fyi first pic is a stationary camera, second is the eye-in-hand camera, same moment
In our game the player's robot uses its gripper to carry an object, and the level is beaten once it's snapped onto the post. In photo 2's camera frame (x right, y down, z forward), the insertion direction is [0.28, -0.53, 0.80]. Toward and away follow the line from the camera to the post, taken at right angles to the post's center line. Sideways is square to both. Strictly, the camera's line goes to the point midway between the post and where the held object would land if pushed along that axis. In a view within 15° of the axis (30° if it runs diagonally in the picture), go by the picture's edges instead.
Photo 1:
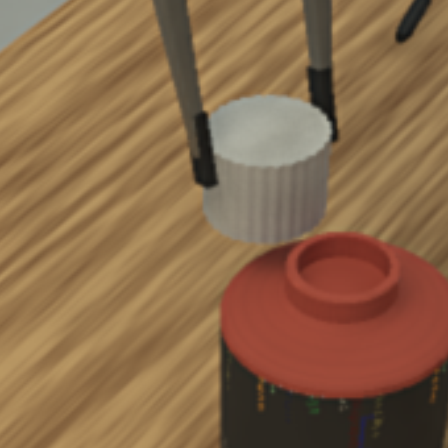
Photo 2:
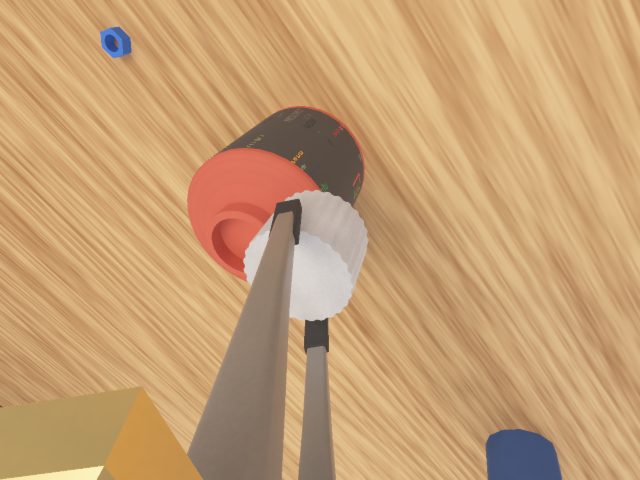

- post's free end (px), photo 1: [343, 264]
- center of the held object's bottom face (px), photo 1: [264, 206]
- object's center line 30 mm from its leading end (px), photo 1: [266, 133]
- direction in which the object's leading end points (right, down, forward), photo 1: [0.07, 0.67, 0.74]
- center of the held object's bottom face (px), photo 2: [319, 234]
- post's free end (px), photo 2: [241, 246]
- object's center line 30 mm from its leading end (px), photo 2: [297, 275]
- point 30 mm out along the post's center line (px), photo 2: [209, 285]
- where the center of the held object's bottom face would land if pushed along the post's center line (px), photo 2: [319, 234]
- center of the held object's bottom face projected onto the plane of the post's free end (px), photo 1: [264, 206]
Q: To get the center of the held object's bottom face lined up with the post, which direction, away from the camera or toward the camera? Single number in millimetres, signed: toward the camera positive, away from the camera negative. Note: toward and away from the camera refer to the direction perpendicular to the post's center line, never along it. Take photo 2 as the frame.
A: -33
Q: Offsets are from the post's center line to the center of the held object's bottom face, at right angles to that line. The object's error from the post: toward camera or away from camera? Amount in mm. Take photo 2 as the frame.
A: Toward camera, 33 mm.
